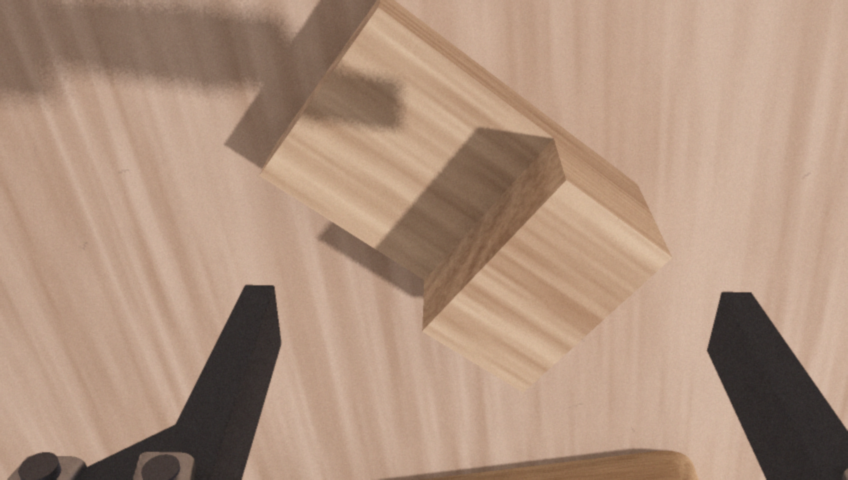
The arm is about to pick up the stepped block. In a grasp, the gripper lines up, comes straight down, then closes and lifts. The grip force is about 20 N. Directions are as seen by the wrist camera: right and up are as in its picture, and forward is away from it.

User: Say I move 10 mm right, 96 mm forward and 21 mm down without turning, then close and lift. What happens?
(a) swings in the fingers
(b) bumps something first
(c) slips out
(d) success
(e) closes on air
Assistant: c

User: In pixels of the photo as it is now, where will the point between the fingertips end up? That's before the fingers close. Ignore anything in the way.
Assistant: (499, 356)

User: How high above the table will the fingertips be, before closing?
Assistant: 21 mm

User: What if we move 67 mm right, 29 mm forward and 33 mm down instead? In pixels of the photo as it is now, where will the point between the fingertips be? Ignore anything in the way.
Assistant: (793, 456)

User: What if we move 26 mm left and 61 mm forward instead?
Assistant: (372, 294)

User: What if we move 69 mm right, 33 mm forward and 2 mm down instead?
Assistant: (792, 312)

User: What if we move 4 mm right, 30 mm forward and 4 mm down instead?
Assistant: (500, 324)

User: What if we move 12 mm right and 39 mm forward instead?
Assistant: (531, 301)

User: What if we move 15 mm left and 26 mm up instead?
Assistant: (407, 174)

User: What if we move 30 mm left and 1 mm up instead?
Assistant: (327, 314)

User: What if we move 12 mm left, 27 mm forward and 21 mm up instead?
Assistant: (424, 205)
